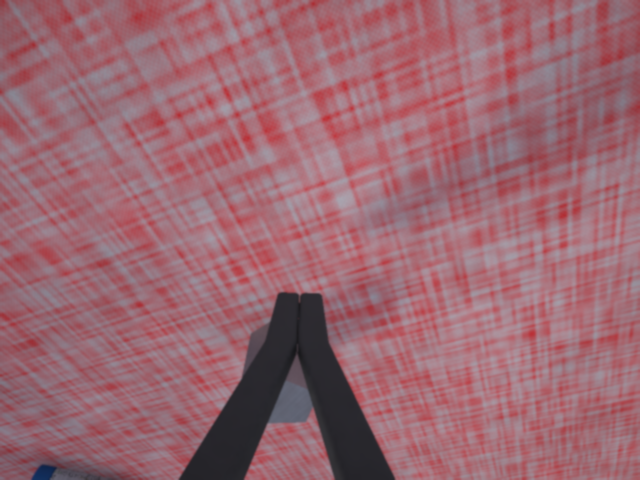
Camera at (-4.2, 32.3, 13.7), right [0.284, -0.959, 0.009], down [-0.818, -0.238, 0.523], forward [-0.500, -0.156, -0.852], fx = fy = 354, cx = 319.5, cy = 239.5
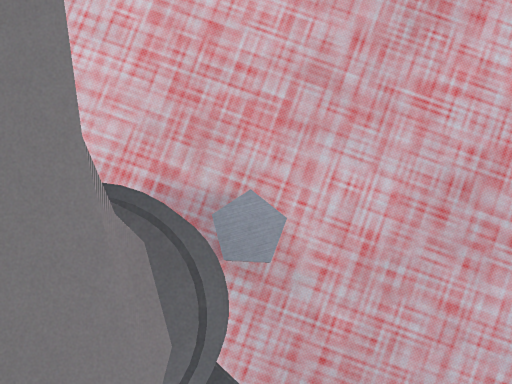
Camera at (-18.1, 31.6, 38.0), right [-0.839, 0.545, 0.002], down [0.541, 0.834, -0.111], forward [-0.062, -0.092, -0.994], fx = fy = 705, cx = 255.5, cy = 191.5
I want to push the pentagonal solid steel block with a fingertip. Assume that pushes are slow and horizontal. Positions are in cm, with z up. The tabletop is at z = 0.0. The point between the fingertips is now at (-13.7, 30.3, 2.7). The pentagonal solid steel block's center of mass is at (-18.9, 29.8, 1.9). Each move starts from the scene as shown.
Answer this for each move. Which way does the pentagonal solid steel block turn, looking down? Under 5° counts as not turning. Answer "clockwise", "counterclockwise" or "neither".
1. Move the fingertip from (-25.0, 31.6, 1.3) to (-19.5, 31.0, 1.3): clockwise
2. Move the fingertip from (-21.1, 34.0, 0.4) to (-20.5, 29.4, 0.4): counterclockwise
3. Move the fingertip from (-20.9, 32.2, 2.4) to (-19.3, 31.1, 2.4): clockwise
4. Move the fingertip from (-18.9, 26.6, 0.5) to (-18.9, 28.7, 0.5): neither
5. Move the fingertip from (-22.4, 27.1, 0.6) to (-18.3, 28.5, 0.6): counterclockwise
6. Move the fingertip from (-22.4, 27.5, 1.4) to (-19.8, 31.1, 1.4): clockwise
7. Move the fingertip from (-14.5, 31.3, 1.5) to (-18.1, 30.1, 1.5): neither
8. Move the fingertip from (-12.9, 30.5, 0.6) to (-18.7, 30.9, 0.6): counterclockwise
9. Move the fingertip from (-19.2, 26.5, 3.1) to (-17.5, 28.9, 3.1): counterclockwise
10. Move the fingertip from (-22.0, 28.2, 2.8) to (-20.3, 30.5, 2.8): clockwise
